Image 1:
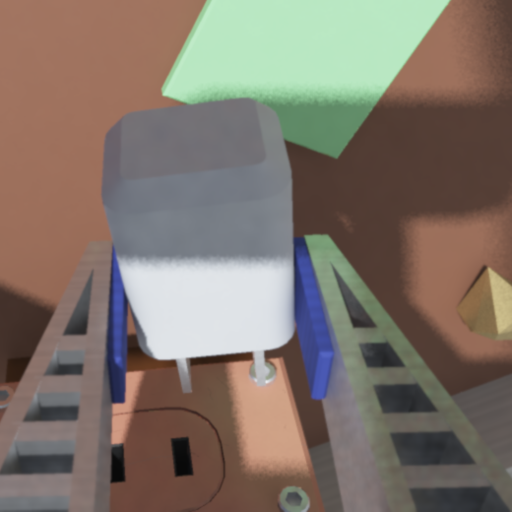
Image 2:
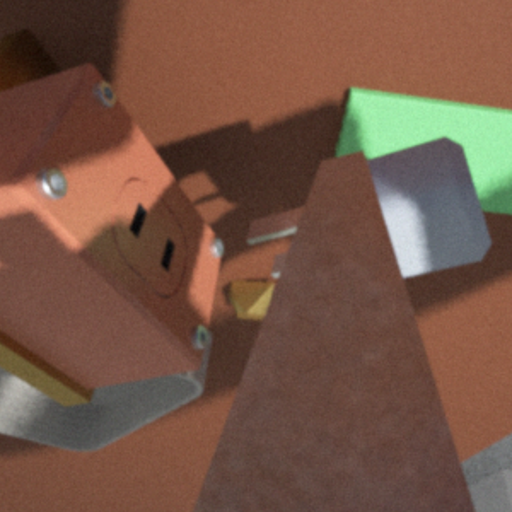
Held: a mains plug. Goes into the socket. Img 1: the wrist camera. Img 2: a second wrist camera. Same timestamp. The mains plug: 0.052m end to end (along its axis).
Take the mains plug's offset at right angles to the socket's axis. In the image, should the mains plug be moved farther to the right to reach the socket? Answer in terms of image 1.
No

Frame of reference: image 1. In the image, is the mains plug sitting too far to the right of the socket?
Yes

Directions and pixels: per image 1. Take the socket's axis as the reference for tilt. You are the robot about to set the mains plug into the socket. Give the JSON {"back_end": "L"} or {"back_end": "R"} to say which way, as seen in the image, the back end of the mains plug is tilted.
{"back_end": "L"}

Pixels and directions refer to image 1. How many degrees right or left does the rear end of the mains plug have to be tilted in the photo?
5° right.

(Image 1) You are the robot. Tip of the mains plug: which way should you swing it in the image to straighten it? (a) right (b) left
b

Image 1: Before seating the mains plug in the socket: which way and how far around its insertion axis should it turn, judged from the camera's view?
counterclockwise 4°

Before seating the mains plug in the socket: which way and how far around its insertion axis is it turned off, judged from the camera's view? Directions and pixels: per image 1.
clockwise 4°

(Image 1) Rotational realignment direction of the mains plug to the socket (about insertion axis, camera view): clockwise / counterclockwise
counterclockwise

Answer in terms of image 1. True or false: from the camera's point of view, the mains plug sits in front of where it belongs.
False

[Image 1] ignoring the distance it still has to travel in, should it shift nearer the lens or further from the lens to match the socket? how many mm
nearer the lens, 3 mm

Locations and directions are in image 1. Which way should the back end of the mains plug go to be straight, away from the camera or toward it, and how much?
Away from the camera, 3 degrees.

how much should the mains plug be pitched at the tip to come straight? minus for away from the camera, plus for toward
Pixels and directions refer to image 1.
+3°

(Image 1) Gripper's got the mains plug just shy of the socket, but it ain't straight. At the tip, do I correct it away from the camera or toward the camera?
Toward
